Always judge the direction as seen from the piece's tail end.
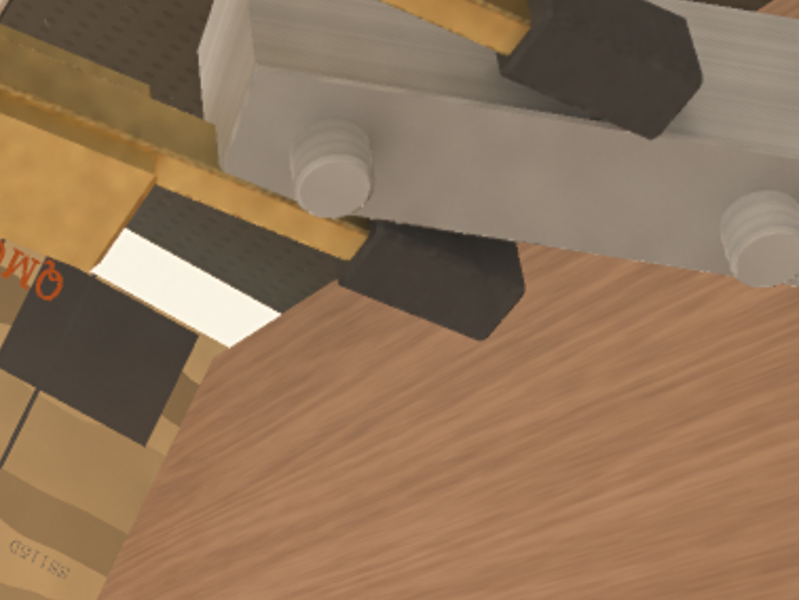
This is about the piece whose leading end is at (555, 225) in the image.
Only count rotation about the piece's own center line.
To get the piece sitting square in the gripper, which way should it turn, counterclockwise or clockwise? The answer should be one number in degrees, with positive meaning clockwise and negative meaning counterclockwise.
-15

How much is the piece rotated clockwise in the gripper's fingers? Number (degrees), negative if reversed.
15
